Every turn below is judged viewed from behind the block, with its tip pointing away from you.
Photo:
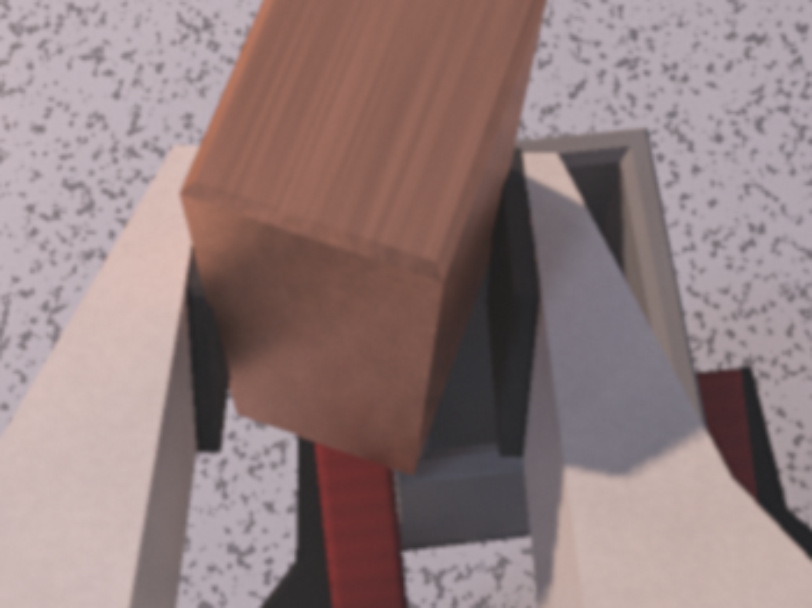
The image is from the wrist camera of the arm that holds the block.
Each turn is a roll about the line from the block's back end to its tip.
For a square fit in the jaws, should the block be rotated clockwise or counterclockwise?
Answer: counterclockwise
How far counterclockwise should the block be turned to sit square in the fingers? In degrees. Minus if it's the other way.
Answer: 19
